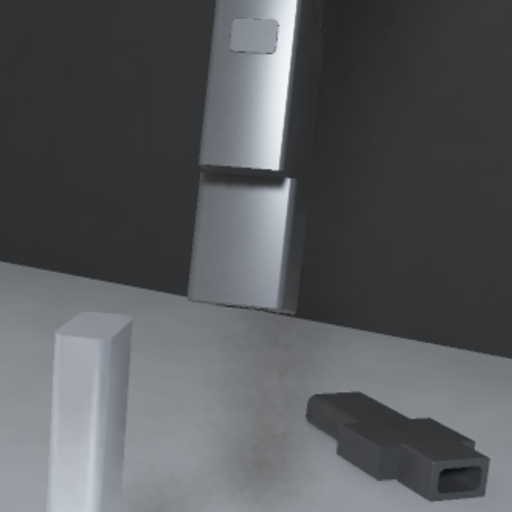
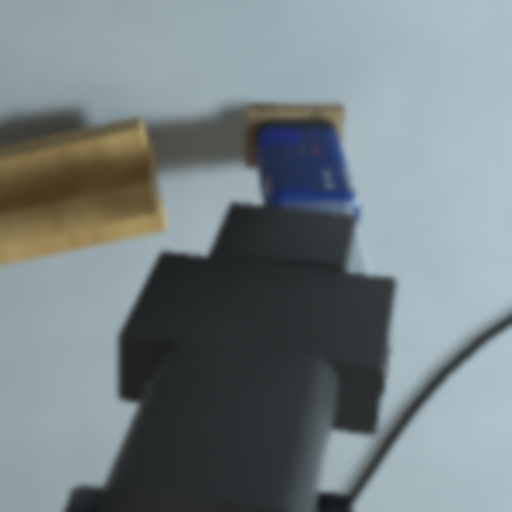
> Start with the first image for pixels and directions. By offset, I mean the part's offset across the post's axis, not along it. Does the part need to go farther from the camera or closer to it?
Closer to the camera, by 8.4 mm.
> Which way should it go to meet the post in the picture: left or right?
Left
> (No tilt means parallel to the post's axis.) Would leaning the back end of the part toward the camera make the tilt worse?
No
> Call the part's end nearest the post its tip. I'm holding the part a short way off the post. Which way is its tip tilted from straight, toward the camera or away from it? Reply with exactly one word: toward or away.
toward
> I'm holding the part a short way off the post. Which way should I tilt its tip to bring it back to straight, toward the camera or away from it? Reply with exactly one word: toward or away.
away
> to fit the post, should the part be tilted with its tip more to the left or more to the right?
right
